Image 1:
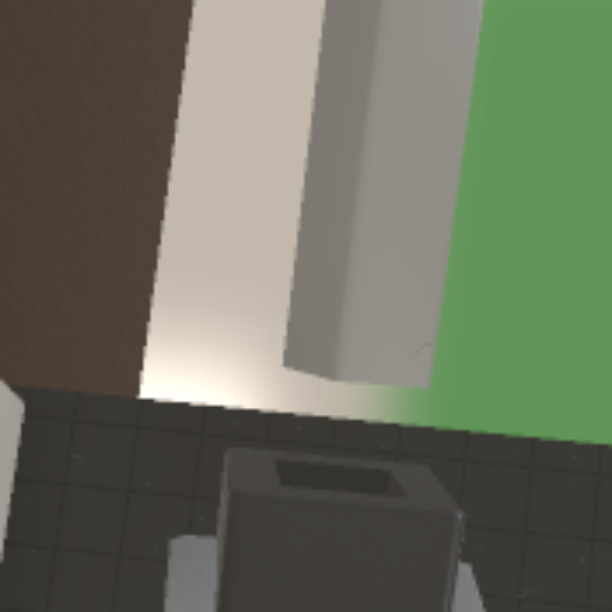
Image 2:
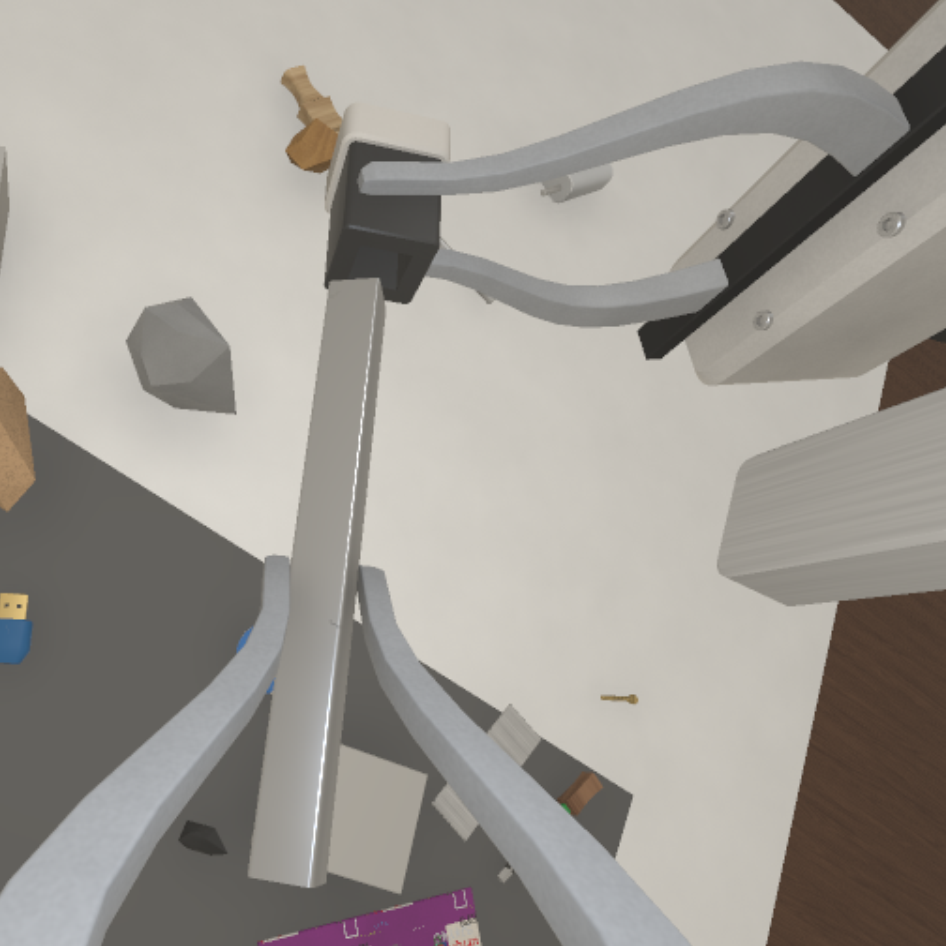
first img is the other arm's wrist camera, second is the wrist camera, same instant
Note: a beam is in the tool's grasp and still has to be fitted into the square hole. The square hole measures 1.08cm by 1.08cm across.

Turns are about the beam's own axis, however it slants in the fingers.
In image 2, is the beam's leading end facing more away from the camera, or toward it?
Away
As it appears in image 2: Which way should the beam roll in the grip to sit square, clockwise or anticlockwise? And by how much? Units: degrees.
21 degrees clockwise
